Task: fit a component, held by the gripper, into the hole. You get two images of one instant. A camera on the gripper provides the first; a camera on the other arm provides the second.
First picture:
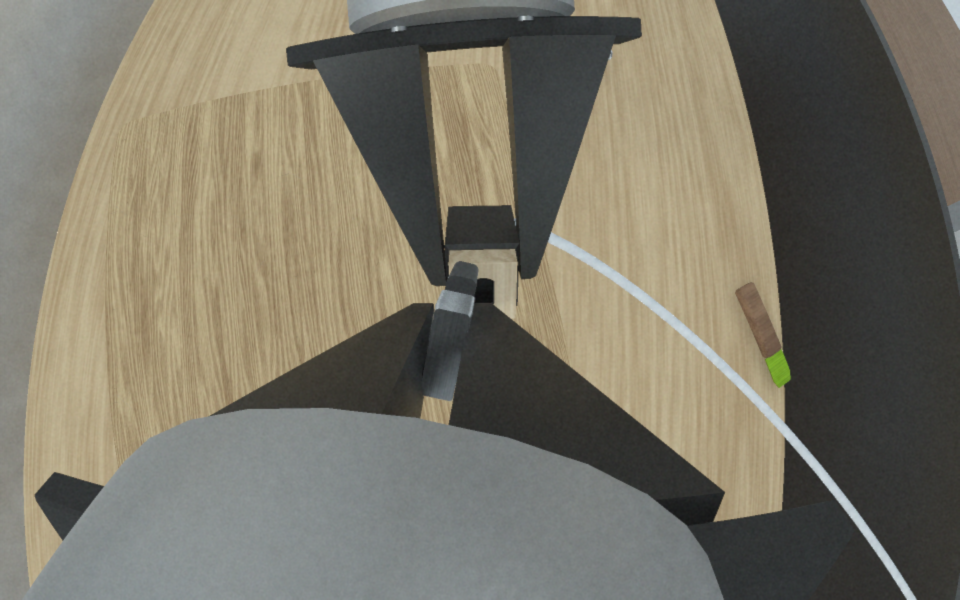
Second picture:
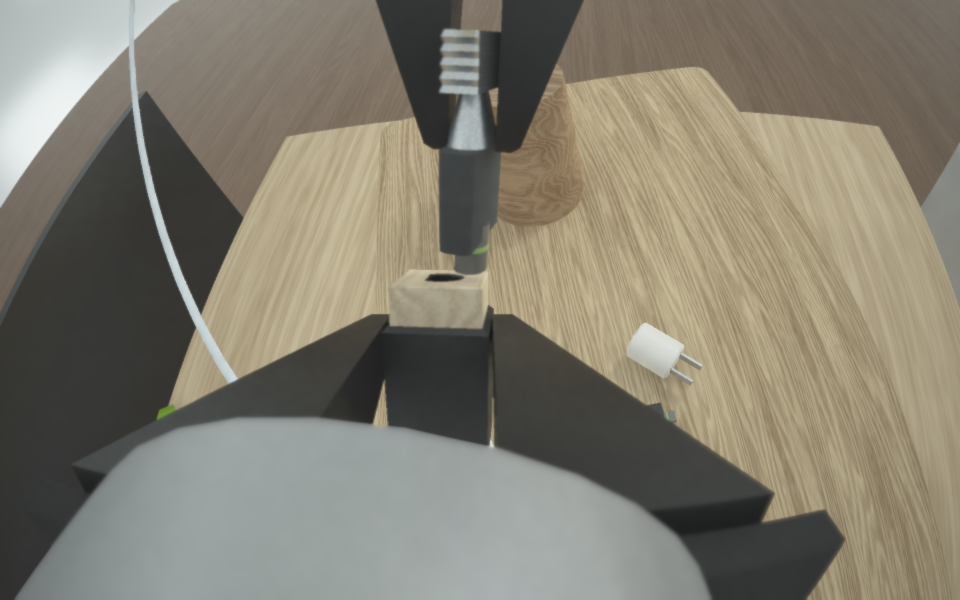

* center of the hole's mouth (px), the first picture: [483, 292]
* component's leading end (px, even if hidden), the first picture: [461, 292]
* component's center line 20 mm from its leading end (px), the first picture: [456, 312]
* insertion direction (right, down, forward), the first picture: [-0.03, -0.53, 0.84]
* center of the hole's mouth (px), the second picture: [441, 277]
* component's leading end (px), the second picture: [469, 266]
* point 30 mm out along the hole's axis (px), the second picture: [441, 142]
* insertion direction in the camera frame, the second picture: [-0.01, 0.97, 0.23]
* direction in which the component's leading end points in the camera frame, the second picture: [-0.04, 0.86, 0.51]
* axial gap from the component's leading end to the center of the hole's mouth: 2.9 mm
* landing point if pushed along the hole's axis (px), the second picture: [469, 279]
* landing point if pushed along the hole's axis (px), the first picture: [461, 287]
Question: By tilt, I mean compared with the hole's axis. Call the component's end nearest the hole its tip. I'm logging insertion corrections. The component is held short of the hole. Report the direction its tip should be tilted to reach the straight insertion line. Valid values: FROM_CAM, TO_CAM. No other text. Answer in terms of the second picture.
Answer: TO_CAM
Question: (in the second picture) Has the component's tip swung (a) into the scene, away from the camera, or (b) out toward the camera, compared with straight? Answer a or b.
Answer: a
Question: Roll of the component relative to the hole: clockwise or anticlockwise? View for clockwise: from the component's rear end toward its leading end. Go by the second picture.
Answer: clockwise
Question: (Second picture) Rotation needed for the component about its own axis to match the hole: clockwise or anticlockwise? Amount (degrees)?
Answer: anticlockwise, 13°
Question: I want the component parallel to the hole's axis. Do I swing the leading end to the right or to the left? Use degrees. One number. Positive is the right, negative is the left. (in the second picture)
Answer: 1
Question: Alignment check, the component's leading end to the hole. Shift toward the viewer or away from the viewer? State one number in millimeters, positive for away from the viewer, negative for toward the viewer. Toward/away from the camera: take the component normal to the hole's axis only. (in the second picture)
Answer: 2.7
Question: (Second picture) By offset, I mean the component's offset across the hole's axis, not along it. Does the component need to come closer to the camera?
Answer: No.
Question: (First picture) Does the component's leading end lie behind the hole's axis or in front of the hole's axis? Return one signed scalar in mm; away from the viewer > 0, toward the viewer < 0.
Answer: -1.9
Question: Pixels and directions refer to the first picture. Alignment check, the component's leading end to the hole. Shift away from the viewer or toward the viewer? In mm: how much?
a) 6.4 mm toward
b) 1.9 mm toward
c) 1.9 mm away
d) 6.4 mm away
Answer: c
